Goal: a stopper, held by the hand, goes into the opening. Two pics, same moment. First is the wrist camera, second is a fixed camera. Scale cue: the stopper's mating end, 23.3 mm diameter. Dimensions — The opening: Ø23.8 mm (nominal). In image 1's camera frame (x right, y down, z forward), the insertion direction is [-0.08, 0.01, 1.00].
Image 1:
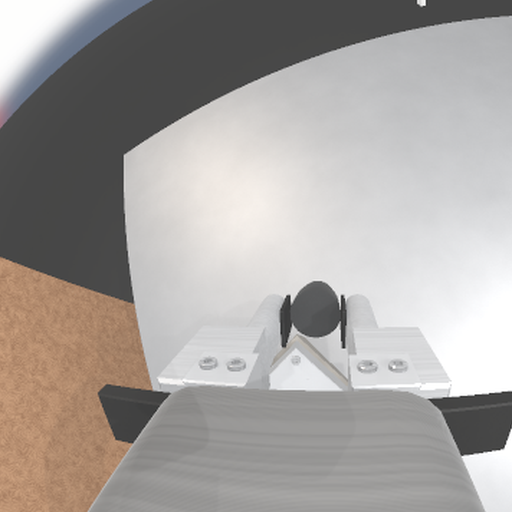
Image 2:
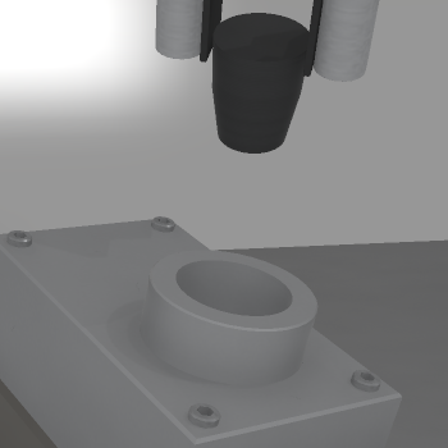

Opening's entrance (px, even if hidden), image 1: (336, 440)
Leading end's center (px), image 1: (317, 296)
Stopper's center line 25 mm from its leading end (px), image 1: (315, 311)
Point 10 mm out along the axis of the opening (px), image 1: (338, 447)
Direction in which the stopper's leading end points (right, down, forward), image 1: [0.00, -0.28, 0.96]
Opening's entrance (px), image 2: (234, 286)
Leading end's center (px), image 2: (251, 134)
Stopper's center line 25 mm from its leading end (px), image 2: (260, 49)
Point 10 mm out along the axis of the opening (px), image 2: (245, 241)
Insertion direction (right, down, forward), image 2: [-0.15, 0.84, 0.52]
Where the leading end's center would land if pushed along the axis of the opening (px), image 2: (248, 146)
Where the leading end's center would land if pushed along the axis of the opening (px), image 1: (317, 296)

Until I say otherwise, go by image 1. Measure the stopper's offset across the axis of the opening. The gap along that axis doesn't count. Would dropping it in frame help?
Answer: Yes

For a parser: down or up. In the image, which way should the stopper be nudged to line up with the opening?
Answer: down

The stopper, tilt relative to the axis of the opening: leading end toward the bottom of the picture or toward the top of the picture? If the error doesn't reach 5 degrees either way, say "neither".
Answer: Up

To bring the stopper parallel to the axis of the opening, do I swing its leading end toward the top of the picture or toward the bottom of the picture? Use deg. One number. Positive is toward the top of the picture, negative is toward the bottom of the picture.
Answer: -17

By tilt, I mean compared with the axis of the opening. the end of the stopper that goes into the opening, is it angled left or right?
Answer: right

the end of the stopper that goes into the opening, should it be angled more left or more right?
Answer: left

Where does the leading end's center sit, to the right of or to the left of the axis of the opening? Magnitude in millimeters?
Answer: Left, 11.2 mm

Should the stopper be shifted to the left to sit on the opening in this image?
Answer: No
